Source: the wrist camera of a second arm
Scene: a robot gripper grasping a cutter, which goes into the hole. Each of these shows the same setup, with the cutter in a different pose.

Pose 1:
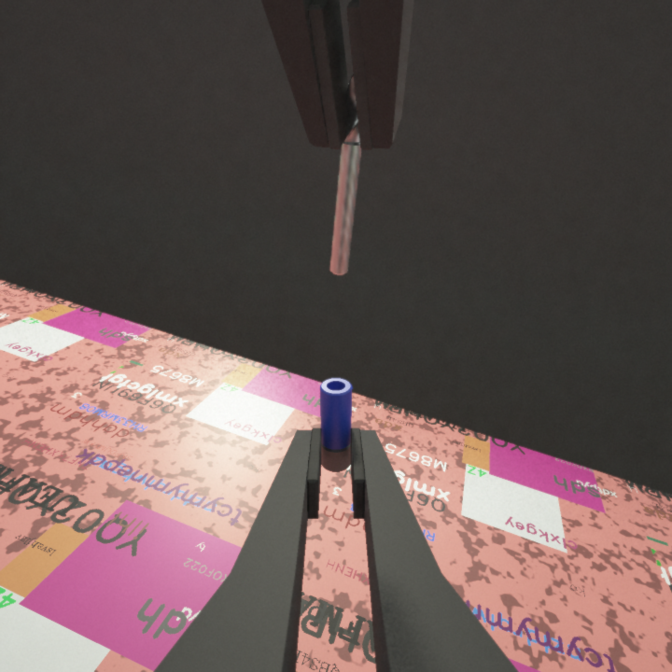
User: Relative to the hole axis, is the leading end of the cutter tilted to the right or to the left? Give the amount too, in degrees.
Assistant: 5° left
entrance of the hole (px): (335, 385)
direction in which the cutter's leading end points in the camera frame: [-0.09, 0.84, 0.53]

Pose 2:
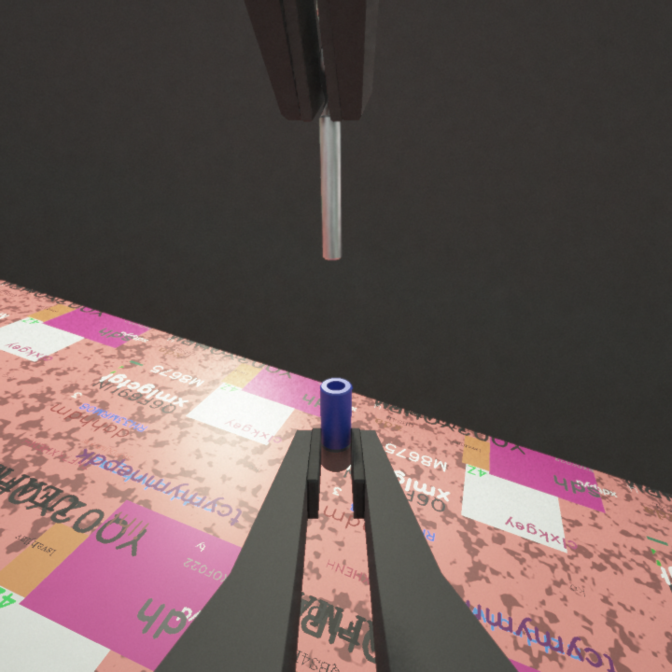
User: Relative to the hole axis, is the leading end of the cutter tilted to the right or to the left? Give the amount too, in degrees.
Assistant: 1° right
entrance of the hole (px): (335, 385)
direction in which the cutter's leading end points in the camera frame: [0.02, 0.94, 0.35]

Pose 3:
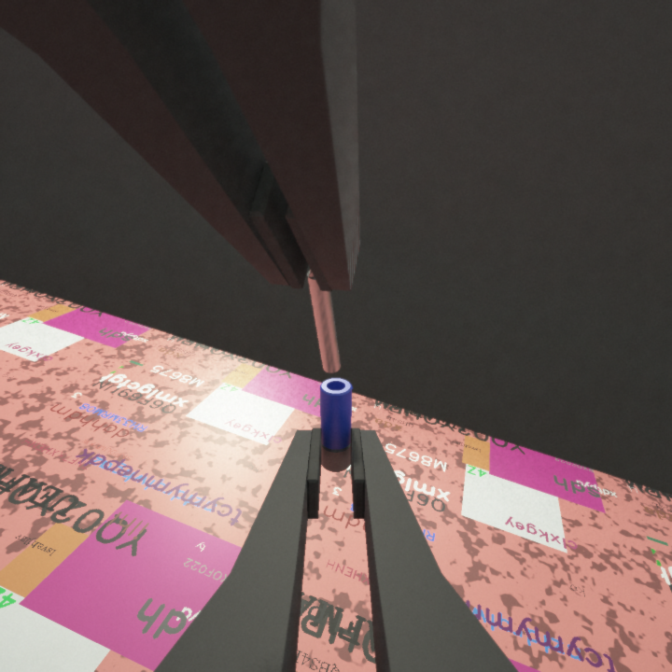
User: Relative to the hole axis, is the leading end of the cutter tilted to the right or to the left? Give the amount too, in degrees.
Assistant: 5° right
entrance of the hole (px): (335, 385)
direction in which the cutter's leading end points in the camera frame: [0.09, 0.71, 0.70]

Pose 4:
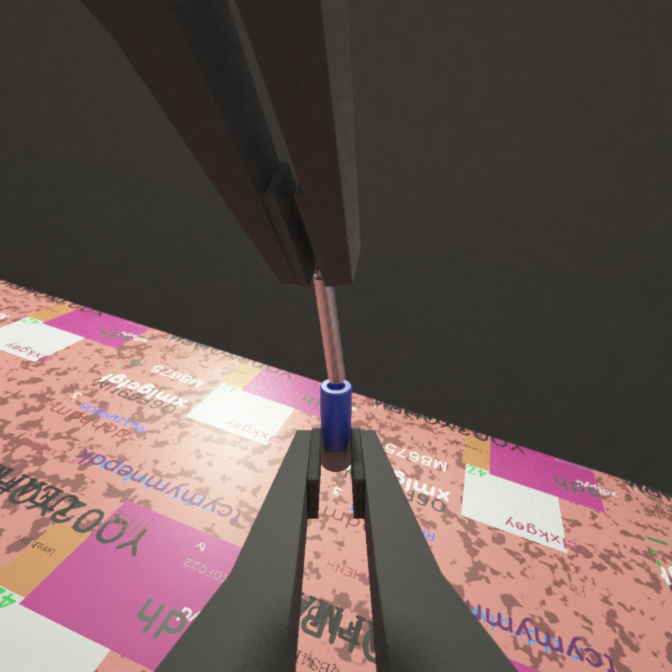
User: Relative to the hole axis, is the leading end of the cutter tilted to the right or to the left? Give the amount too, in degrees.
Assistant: 6° right
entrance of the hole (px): (335, 385)
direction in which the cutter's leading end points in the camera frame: [0.11, 0.86, 0.50]

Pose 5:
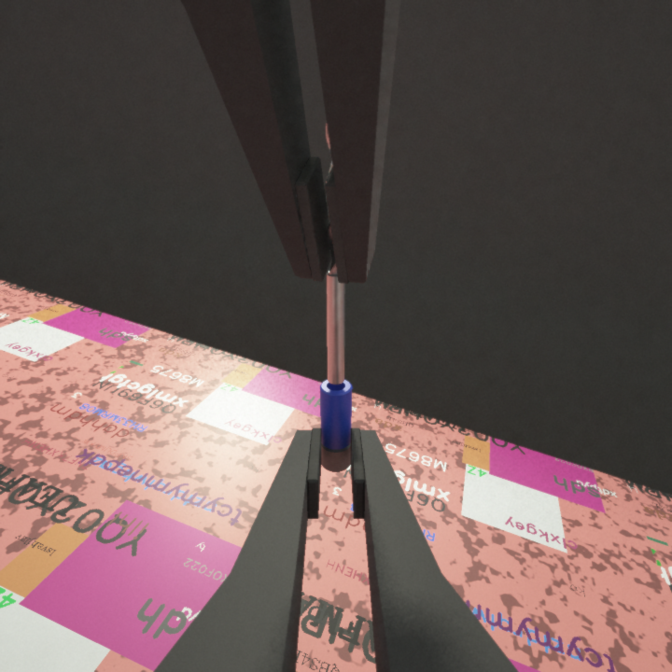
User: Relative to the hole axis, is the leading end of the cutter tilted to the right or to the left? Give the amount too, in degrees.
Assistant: 0°
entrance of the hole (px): (335, 385)
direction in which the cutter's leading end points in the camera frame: [0.00, 0.90, 0.43]

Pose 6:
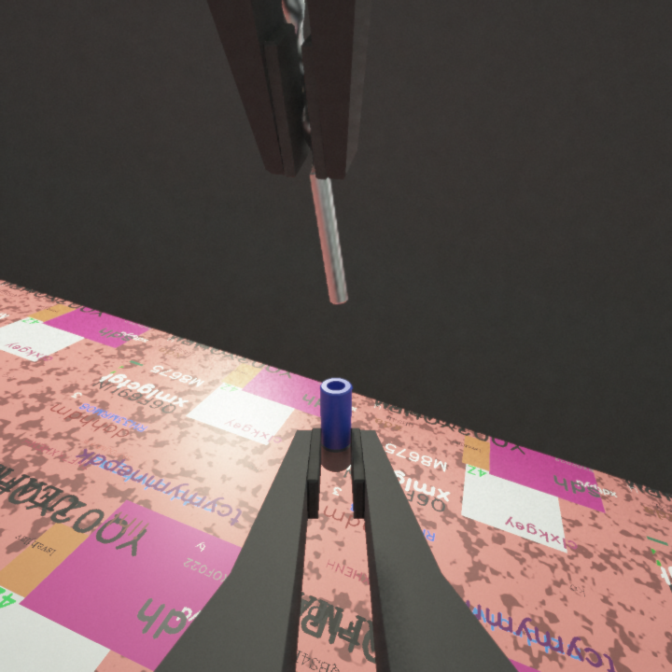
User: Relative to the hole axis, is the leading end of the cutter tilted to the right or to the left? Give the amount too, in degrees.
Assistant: 9° right
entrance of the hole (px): (335, 385)
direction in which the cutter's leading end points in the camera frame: [0.15, 0.91, 0.38]

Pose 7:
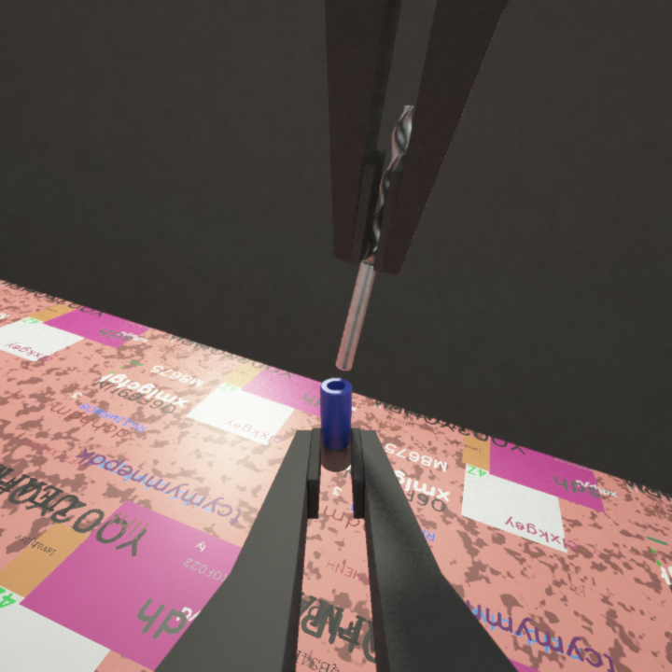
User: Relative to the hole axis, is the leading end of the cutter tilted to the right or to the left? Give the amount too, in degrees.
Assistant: 13° left
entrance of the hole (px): (335, 385)
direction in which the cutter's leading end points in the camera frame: [-0.22, 0.92, 0.33]

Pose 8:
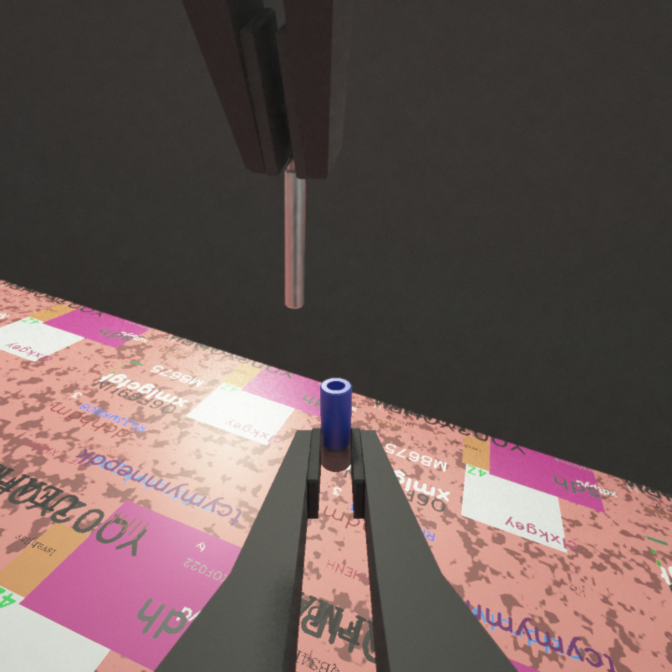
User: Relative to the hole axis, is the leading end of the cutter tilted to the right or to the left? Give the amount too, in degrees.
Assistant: 3° left
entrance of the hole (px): (335, 385)
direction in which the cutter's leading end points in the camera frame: [-0.05, 0.89, 0.46]
